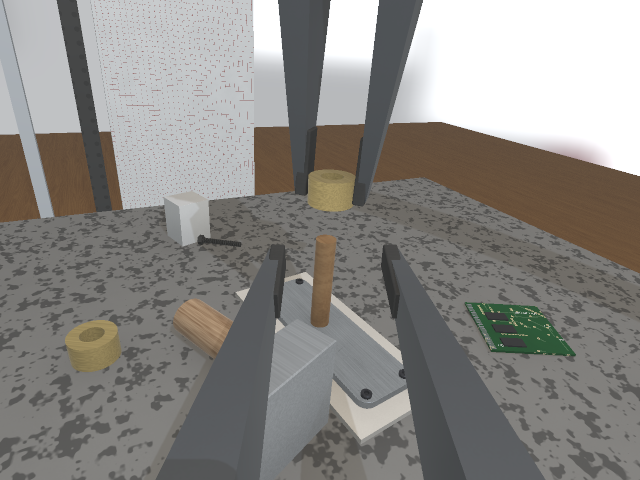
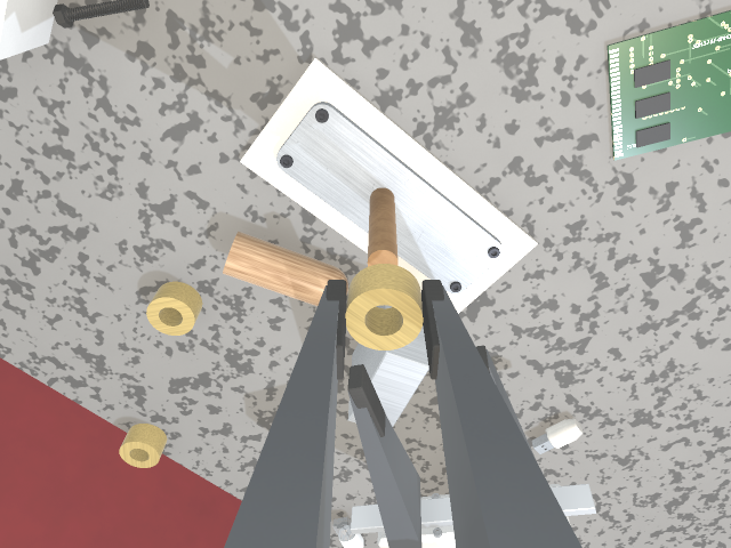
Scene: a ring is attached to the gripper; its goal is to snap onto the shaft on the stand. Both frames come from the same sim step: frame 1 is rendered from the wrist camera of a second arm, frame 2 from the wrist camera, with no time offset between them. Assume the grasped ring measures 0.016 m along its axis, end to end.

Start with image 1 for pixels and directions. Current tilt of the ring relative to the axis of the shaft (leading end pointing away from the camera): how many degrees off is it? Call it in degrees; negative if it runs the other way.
0
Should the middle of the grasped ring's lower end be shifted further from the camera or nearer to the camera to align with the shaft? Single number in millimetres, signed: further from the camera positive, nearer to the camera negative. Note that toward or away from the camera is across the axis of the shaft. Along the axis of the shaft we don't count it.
-0.5
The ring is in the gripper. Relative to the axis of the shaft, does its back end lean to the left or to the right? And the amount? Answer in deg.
1° left
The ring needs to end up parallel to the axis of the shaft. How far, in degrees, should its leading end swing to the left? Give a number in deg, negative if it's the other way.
+1
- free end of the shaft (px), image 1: (326, 239)
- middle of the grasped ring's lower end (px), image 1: (330, 203)
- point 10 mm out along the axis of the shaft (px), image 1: (327, 223)
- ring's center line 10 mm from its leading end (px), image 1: (331, 186)
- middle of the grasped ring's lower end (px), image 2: (384, 294)
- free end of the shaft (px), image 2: (382, 263)
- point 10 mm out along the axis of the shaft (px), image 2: (382, 276)
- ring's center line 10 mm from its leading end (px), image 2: (384, 310)
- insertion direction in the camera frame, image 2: [0.02, -0.54, 0.84]
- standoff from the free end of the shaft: 22.3 mm
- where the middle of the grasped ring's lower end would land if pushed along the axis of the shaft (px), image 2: (384, 261)
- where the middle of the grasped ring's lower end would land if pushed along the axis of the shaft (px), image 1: (327, 238)
